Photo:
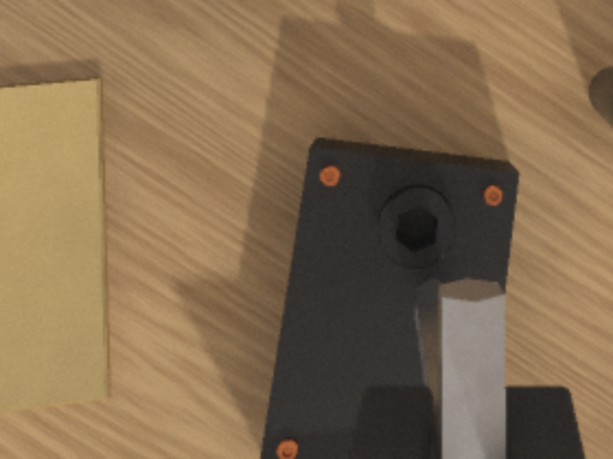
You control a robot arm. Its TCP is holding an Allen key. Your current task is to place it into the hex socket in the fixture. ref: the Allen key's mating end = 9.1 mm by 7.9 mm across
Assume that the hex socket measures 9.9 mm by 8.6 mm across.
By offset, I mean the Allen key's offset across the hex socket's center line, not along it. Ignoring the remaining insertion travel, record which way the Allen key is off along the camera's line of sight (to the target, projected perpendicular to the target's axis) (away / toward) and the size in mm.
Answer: Away, 14 mm
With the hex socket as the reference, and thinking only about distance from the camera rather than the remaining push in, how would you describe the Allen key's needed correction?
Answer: Closer to the camera
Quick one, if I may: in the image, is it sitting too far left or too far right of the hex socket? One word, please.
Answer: right
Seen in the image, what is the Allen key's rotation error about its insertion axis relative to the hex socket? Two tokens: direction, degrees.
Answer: anticlockwise 8
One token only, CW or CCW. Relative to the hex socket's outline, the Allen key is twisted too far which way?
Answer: CCW
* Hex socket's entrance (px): [416, 228]
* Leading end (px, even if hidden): [433, 299]
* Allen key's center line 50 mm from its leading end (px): [459, 420]
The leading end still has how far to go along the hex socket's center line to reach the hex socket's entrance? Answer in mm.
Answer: Can't tell exactly when looking along the axis: roughly 0 to 6 mm. A side view would settle it.
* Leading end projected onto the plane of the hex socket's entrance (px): [432, 293]
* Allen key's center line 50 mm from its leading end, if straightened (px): [449, 419]
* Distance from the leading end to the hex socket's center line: 14 mm
